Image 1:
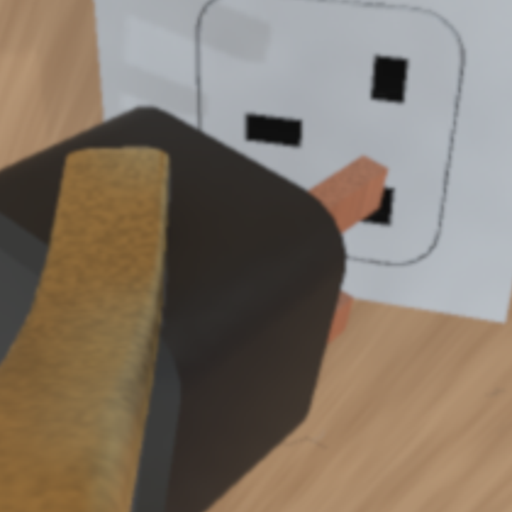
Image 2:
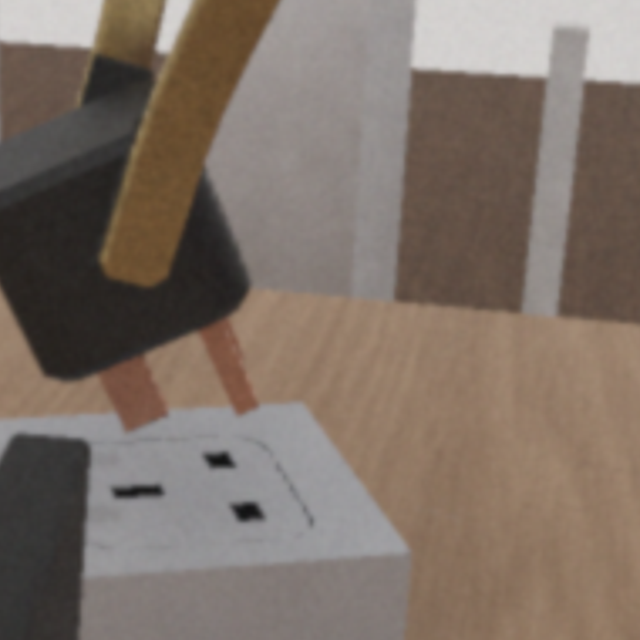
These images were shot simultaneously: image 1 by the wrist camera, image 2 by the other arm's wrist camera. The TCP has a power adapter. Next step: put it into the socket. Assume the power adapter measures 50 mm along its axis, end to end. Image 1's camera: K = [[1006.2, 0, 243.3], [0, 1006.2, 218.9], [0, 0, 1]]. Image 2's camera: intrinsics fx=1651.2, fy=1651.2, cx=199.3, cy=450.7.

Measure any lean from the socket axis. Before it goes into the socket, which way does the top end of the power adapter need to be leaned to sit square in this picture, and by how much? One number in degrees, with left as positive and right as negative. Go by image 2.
-24°
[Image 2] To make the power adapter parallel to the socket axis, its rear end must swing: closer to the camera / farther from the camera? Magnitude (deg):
2° farther
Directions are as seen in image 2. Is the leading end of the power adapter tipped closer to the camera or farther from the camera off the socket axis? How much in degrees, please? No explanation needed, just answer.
2° farther
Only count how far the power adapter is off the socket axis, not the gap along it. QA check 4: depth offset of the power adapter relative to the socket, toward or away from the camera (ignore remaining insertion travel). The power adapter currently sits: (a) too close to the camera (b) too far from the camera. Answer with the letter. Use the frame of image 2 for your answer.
a
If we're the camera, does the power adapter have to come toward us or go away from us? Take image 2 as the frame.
away from us
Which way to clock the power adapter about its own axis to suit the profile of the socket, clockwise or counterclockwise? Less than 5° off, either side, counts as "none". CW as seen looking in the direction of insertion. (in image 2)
counterclockwise
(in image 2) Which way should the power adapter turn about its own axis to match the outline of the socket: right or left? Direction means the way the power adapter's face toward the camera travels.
right
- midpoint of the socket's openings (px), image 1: [321, 136]
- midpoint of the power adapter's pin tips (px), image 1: [300, 213]
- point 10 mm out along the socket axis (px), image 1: [308, 170]
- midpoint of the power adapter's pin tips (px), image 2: [188, 403]
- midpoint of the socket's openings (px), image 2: [180, 488]
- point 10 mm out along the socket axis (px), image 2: [181, 436]
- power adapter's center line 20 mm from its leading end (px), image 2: [141, 301]
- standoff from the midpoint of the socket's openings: 17.1 mm
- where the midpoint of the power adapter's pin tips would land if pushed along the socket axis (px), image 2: [186, 495]
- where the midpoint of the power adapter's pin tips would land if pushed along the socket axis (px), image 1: [323, 153]
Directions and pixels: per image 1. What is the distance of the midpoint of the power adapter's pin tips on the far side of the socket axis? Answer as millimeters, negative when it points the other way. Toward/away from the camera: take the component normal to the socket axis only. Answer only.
+2.7
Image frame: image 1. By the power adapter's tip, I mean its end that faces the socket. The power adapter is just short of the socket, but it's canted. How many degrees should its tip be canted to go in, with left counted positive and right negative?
+24°
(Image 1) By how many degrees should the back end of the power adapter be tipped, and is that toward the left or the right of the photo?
24°, toward the right.
